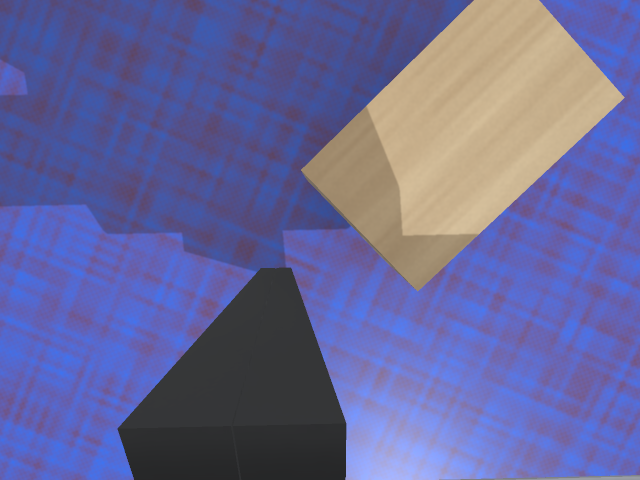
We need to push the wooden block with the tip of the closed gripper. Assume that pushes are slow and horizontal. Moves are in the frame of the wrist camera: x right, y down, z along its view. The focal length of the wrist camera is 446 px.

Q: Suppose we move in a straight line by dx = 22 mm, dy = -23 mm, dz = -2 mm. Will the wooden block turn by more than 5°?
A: No.

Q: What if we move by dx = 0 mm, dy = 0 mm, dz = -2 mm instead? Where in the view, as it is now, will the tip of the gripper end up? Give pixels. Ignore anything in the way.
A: [275, 292]

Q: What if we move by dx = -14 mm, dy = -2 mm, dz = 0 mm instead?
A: [220, 283]
